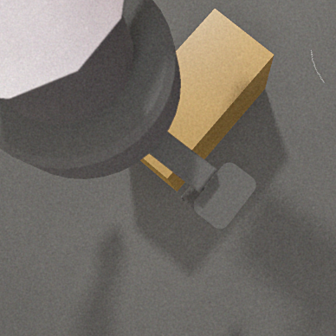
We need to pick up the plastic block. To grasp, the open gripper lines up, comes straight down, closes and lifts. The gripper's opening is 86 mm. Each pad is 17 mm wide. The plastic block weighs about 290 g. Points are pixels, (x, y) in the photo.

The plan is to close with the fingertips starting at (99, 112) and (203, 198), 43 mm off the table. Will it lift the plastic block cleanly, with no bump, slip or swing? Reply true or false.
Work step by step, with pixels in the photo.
Way in: clear.
The fingers overlap it by 26 mm from their tips.
Width at the pads: 46 mm
Once gripped, the pads press on it head-on.
Weight: about 290 g
Center of mass: (194, 106), 45 mm horizontally from the middle of where it's gripped
The pads can hold that.
Answer: true
